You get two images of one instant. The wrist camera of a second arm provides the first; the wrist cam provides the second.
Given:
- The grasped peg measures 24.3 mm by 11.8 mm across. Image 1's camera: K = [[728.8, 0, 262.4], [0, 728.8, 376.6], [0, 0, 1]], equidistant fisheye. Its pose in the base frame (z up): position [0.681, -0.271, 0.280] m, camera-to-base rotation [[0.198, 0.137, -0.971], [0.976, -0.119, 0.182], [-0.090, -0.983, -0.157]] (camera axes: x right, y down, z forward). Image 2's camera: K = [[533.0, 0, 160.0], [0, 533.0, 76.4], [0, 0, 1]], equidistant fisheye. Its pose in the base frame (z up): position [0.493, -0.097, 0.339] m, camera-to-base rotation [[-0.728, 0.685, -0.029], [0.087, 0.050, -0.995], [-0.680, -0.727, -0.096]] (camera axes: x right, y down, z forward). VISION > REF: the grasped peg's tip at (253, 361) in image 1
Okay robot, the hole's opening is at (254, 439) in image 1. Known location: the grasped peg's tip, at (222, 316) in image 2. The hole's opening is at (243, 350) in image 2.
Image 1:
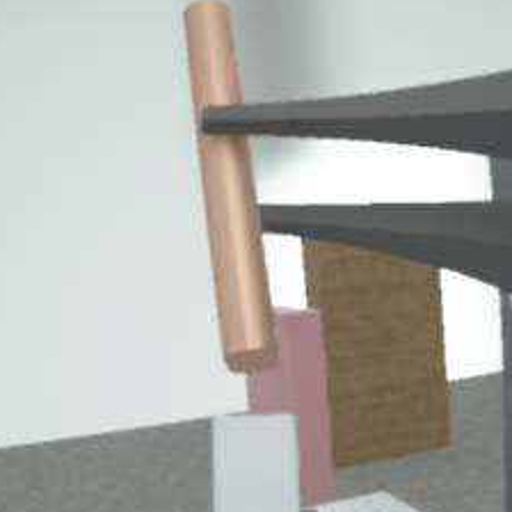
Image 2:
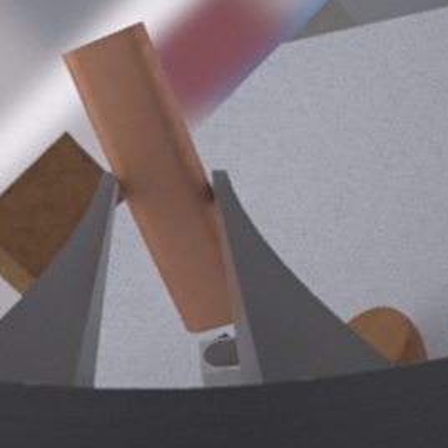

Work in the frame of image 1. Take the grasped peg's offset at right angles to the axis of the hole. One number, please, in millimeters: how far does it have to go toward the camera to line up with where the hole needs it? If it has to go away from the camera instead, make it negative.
-5.2 mm

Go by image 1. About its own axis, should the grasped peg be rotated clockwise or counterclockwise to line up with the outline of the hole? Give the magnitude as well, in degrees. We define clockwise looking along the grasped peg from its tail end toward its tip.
counterclockwise, 5 deg

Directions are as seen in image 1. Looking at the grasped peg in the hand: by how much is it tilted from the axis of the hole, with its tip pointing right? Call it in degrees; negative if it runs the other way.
+6

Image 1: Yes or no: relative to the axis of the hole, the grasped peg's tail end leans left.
yes

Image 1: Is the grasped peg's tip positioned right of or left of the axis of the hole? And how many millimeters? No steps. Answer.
right, 0.2 mm

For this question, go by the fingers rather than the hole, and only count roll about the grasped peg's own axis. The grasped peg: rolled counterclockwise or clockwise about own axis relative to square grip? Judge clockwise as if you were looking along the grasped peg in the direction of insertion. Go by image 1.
clockwise

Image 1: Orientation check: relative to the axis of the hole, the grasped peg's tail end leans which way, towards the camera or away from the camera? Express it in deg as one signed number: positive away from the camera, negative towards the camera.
-13

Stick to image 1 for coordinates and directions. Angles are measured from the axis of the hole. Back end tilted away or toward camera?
toward
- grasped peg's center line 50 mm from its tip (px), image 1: (226, 160)
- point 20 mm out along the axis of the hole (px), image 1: (252, 356)
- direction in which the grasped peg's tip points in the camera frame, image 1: [0.13, 0.97, -0.20]
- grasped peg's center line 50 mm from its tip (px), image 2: (160, 176)
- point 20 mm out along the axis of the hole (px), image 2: (237, 303)
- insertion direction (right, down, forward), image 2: [0.16, 0.96, 0.21]
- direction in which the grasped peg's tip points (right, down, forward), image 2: [0.38, 0.92, 0.10]
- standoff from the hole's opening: 16.1 mm
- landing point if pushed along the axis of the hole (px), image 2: (227, 352)
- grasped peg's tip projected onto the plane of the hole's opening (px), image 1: (255, 430)
